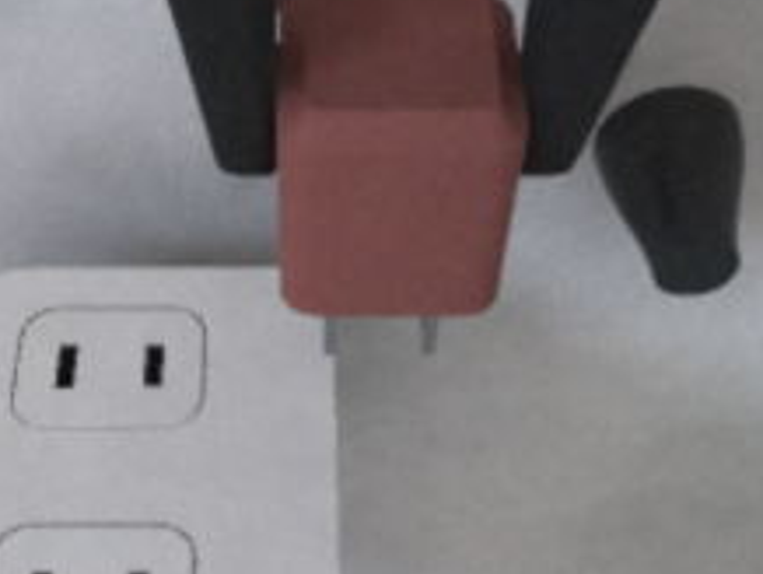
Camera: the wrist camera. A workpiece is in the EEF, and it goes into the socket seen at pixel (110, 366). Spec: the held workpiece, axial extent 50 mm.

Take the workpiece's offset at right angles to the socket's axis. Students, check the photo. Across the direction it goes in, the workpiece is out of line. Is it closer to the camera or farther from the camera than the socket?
Closer
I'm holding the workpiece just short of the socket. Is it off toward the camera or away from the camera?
It's off toward the camera.
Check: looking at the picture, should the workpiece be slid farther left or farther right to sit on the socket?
Farther left
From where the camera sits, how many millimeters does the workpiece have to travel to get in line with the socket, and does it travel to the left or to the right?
36.9 mm, to the left
